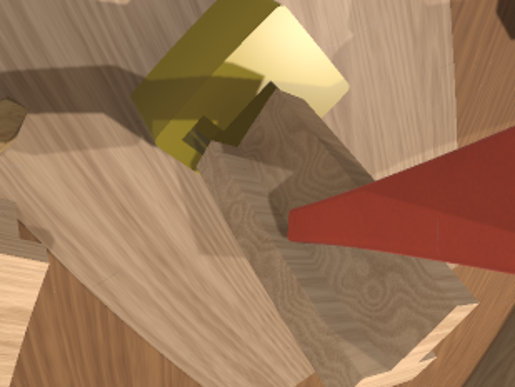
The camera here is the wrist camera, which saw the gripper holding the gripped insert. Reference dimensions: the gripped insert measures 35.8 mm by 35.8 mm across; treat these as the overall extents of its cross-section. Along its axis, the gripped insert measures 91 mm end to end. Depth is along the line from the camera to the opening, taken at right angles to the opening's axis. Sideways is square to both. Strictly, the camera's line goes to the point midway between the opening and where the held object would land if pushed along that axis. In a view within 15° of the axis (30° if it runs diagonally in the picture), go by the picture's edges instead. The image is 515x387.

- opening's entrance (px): (247, 127)

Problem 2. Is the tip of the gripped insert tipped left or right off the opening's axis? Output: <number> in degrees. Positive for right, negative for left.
6
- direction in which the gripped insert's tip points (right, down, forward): [-0.54, -0.67, 0.51]
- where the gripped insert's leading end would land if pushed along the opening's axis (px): (248, 121)
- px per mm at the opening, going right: 2.7

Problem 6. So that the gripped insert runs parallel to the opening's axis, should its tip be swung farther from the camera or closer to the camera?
farther

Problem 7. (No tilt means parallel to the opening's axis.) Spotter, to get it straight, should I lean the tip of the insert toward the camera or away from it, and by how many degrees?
Away from the camera, 6°

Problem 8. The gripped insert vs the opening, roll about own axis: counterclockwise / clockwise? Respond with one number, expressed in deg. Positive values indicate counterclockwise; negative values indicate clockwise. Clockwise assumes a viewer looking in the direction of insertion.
18

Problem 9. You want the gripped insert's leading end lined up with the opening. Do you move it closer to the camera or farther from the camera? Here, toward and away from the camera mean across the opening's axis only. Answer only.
farther
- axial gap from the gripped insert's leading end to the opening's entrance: 11.6 mm
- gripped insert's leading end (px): (262, 135)
